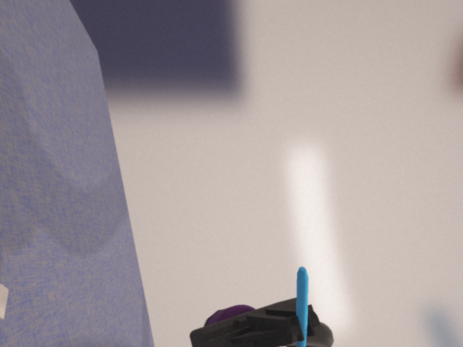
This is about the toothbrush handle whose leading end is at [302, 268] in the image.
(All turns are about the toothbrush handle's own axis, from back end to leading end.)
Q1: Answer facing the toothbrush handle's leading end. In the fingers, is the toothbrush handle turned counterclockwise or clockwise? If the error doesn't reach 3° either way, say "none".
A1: Clockwise
